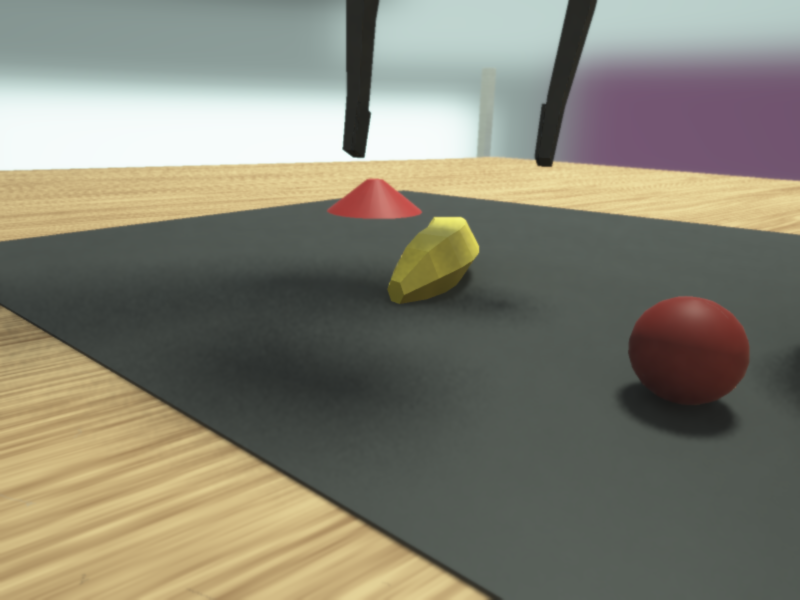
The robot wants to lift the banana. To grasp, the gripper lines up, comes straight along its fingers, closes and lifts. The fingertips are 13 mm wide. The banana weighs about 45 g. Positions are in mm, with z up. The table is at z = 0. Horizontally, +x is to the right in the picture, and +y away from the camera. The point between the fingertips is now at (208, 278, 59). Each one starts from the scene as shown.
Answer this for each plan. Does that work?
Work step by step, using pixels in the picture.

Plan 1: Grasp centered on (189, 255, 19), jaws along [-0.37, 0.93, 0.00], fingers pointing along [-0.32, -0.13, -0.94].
Open fingertips: (367, 236) and (438, 279)
Their height above the table: 19 mm
Way in: clear.
The fingers overlap it by 7 mm from their tips.
They meet a corner or a slope.
That's too steep for friction to hold.
Answer: No.

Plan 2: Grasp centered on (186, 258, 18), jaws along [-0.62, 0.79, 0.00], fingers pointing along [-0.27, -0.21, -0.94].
Open fingertips: (340, 237) and (456, 274)
Their height above the table: 18 mm
Way in: clear.
The fingers overlap it by 6 mm from their tips.
They meet a corner or a slope.
That's too steep for friction to hold.
Answer: No.

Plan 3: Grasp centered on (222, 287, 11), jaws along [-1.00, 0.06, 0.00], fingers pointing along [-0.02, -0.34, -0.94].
Open fingertips: (380, 253) and (547, 259)
Their height above the table: 11 mm
Way in: clear.
The fingers overlap it by 19 mm from their tips.
Width at the pads: 31 mm
Once gripped, the pads press on it head-on.
Weight: about 45 g
Center of mass: (441, 252)
The pads can hold that.
Answer: Yes.
